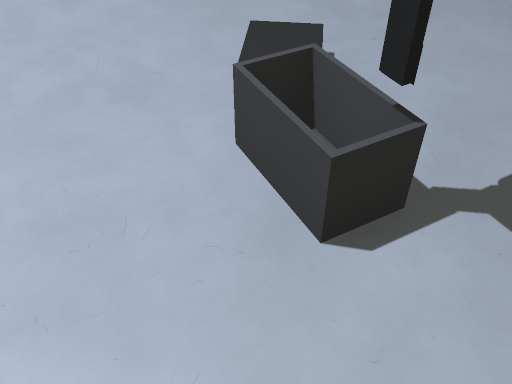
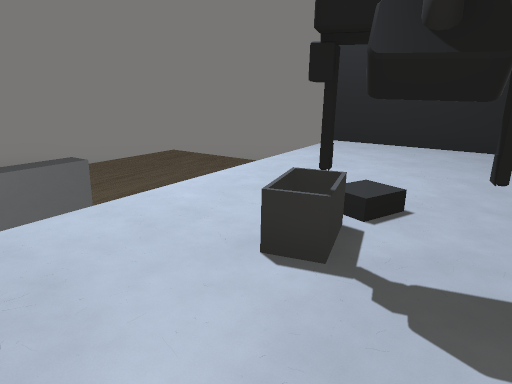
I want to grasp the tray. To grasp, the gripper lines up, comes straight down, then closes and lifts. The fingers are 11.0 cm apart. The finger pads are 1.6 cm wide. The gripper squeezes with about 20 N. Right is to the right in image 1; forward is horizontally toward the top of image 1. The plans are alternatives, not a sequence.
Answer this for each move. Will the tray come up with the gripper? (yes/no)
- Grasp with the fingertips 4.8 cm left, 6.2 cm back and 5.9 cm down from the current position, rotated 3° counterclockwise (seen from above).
no
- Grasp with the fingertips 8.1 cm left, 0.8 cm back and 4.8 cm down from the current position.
yes
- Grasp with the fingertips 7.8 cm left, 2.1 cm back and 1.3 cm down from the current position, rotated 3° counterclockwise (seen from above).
no
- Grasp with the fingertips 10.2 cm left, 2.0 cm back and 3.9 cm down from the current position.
yes
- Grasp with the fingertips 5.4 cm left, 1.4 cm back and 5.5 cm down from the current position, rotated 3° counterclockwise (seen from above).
yes
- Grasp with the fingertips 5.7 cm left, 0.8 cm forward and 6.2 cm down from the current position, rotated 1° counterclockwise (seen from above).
no
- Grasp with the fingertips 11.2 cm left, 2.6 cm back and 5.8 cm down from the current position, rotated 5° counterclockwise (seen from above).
no
